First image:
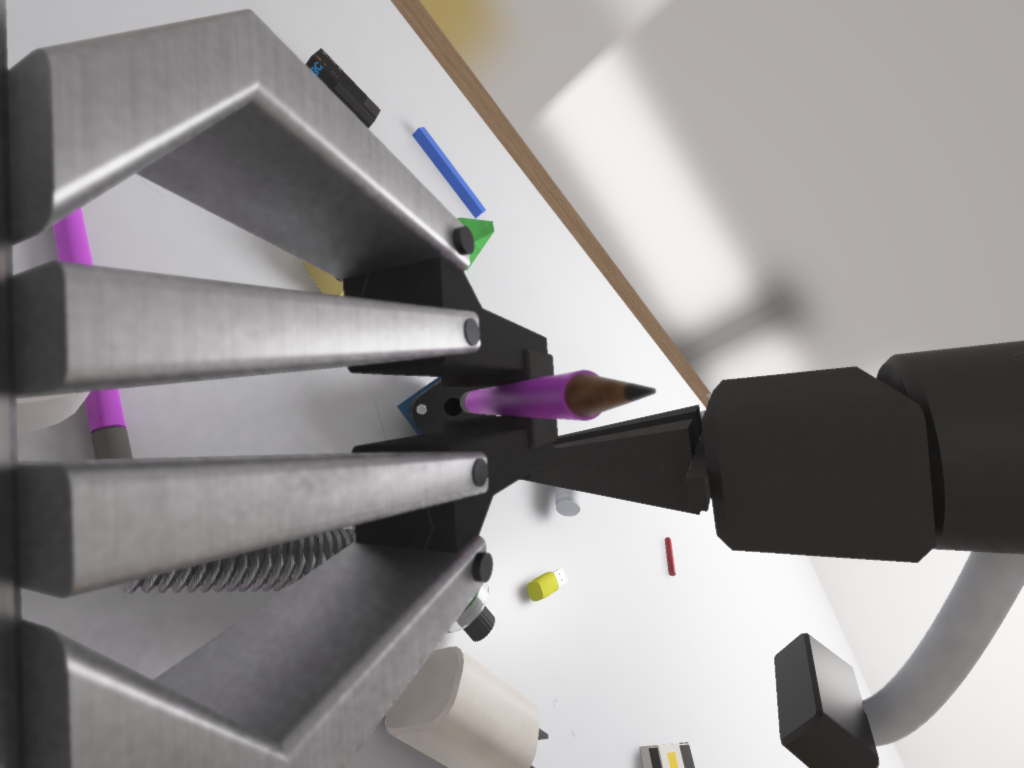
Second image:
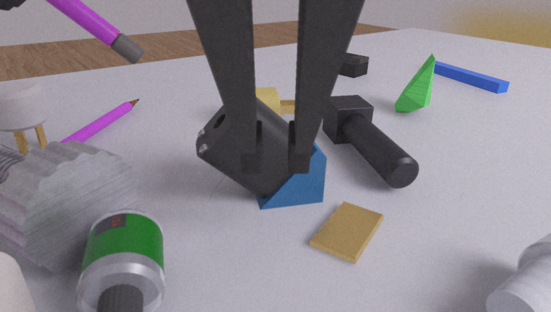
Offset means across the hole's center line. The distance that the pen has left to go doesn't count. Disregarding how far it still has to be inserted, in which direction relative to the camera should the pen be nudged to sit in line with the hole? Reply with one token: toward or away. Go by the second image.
toward

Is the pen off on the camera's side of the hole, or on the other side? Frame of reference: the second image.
the other side

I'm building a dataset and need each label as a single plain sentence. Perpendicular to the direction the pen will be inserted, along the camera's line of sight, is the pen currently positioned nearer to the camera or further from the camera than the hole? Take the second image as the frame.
It is positioned further from the camera.

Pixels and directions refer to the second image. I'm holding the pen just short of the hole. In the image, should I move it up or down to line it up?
down

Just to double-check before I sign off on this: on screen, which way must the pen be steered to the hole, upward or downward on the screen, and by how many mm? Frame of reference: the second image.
Downward, 1 mm
